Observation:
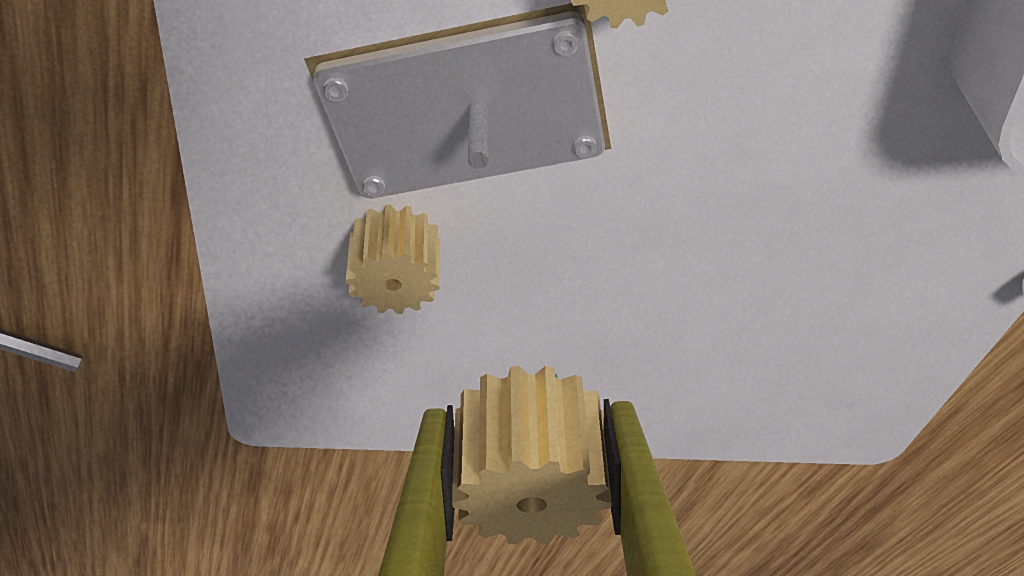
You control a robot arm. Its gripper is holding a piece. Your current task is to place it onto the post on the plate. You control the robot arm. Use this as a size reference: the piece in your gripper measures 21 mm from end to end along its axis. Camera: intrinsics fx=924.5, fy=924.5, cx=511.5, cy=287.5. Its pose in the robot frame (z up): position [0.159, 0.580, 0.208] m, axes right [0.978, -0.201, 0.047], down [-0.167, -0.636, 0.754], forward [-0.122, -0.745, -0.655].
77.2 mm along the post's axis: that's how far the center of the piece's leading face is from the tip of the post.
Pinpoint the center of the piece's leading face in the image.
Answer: (528, 411)
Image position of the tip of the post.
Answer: (478, 160)
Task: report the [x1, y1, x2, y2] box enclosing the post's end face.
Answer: [467, 152, 488, 168]
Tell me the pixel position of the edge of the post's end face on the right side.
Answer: (488, 160)
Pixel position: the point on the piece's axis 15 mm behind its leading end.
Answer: (531, 478)
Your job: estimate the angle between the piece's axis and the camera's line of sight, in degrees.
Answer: 53
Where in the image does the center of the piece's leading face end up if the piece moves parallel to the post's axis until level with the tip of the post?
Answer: (516, 171)
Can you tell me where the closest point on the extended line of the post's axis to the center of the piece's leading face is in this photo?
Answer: (478, 400)
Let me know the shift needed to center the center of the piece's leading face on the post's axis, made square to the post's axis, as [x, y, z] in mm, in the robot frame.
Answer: [-8.7, 5.5, -0.5]
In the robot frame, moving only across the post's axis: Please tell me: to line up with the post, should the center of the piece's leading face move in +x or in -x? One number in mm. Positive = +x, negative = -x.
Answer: -8.7
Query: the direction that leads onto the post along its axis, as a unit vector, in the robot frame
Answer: [0.00, -0.09, -1.00]
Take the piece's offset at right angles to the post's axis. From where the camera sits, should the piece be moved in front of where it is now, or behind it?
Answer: in front
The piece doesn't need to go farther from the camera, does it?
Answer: No, it doesn't.
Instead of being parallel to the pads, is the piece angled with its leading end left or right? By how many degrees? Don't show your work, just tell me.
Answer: 0 deg
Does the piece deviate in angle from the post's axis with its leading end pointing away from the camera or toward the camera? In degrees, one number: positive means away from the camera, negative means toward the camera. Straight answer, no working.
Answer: -2
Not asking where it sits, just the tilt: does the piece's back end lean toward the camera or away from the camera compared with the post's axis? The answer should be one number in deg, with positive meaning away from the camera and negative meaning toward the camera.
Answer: 2
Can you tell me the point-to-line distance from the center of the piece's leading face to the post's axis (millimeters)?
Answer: 10.3
